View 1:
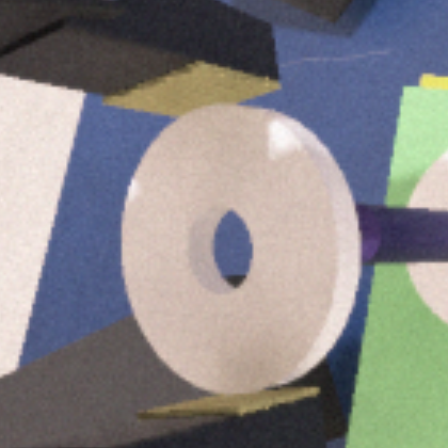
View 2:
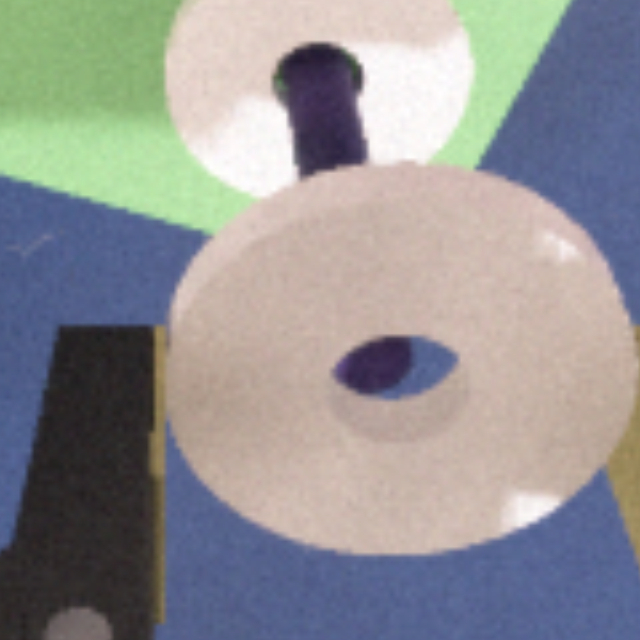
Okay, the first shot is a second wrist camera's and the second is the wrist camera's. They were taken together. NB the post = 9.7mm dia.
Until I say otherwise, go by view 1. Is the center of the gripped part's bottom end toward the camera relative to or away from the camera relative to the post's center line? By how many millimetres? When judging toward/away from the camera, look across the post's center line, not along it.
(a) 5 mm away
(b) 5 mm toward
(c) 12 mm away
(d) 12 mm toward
c
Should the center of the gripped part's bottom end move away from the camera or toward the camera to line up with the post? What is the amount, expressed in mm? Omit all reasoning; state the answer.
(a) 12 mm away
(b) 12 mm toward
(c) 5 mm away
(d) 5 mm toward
b
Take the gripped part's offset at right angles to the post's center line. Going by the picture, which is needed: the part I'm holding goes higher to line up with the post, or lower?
higher
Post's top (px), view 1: (346, 234)
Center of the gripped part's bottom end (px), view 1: (244, 248)
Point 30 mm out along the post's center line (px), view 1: (215, 231)
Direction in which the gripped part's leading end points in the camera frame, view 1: [0.58, -0.04, 0.81]
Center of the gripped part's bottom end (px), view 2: (391, 347)
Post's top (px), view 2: (371, 373)
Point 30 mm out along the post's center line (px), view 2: (417, 628)
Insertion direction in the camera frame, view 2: [0.00, -0.48, 0.88]
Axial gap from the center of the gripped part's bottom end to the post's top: 10 mm
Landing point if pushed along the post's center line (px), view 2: (378, 279)
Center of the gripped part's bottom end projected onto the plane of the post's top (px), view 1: (282, 248)
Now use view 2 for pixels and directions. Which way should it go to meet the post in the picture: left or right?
Left
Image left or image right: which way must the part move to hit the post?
Image left
